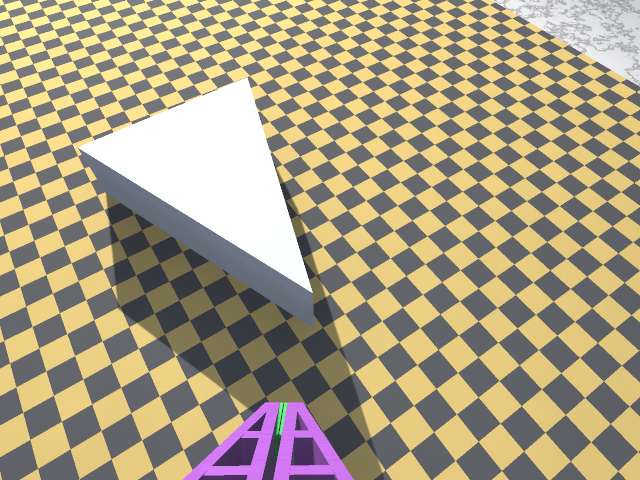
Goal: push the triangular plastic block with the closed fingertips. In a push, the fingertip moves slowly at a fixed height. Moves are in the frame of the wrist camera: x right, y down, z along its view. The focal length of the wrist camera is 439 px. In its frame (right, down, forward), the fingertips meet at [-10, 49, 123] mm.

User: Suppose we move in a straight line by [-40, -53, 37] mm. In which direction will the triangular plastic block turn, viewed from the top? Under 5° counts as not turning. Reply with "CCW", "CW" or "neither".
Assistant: neither
